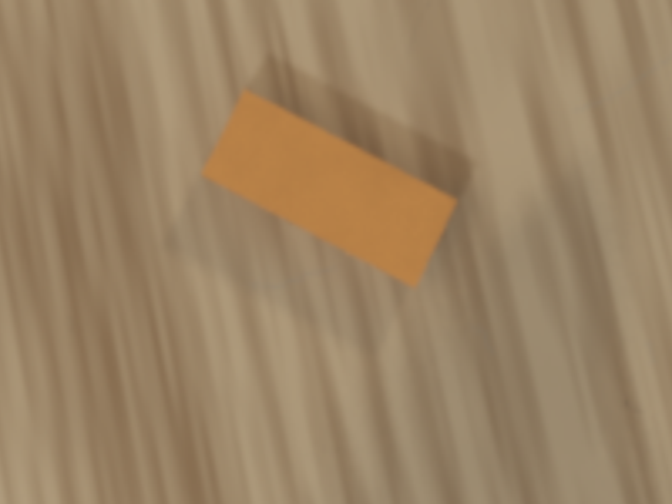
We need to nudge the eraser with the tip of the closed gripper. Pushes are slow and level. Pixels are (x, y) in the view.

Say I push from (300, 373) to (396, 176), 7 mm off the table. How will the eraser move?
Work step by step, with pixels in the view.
In the view, it goes mostly up.
The center of mass is at (327, 187).
The push's line passes right of the center of mass.
Pushing up, right of the center of mass, turns it counterclockwise.
Answer: It slides, and turns counterclockwise by about 55° (seen from above).
